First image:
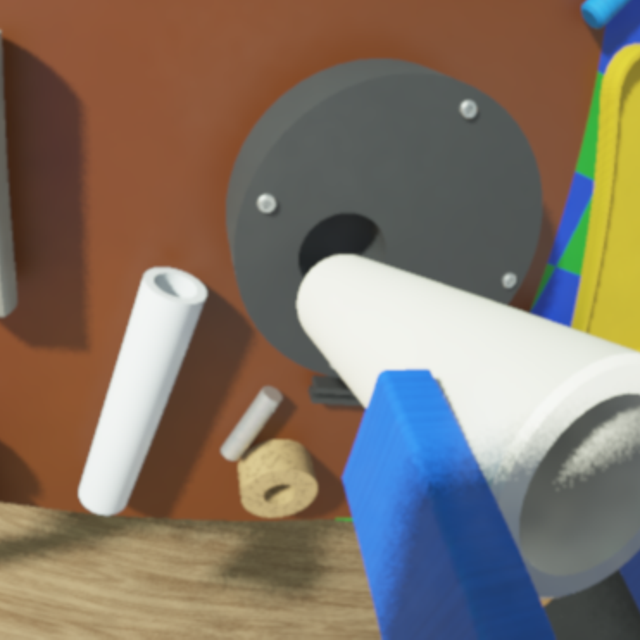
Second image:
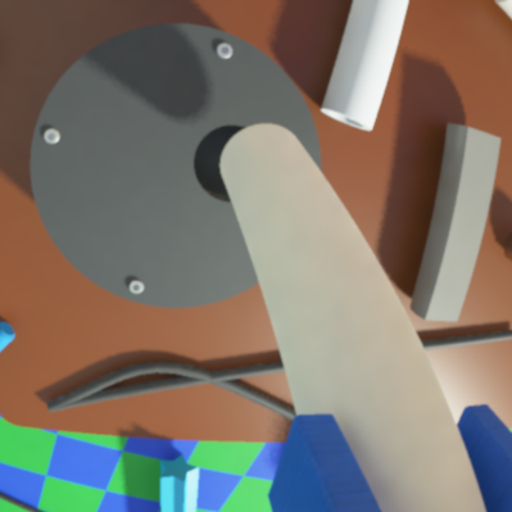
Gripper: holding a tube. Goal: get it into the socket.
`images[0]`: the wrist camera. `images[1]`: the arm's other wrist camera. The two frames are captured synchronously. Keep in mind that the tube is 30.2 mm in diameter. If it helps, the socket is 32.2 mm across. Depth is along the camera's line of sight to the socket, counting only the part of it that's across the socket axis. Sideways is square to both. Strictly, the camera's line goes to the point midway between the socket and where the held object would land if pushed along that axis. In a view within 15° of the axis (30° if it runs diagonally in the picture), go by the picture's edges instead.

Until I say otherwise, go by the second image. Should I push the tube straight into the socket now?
Not yet. Tilt the tube's rear end 4° to the left and 22° toward the top of the picture, pivoting on its leading end. Move the tube 5.5 mm to the left and 4.0 mm toward the bottom of the picture. Then push it straight in.
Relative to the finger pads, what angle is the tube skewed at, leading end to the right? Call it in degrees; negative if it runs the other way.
-4
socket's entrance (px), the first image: (342,255)
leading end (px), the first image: (344,302)
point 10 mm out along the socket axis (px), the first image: (350,268)
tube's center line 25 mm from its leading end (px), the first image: (365,317)
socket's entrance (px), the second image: (233,164)
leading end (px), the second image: (262,162)
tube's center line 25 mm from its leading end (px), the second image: (283,202)
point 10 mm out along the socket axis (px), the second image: (237,167)
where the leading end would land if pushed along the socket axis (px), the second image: (246,155)
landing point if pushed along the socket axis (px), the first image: (326,265)
